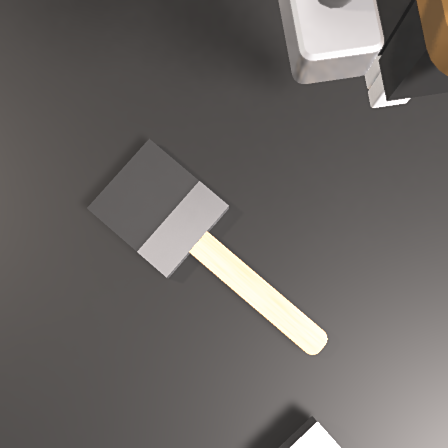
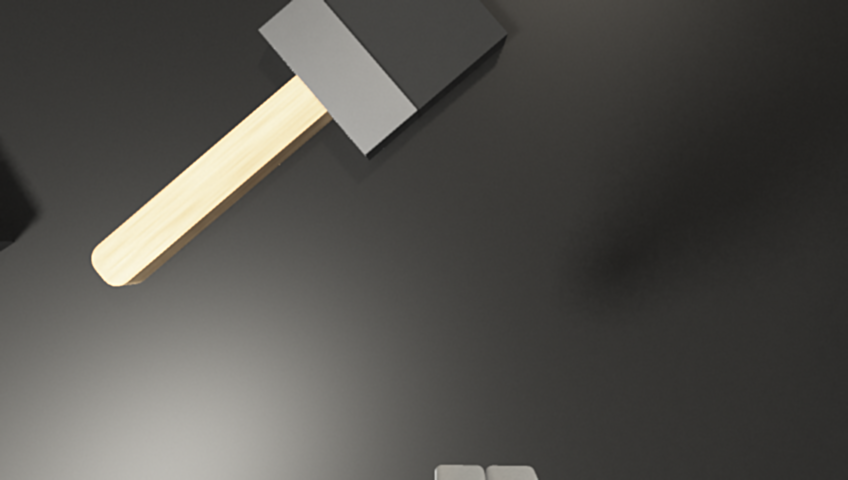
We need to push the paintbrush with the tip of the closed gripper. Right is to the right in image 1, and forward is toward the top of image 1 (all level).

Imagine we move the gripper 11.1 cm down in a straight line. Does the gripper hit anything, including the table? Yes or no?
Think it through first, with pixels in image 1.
Path of the gripper's tip: [385, 87] to [347, 140]
Height above the table: 9.8 cm to -1.2 cm
After 9.9 cm, a finger hits the table at [338, 137].
Answer: Yes
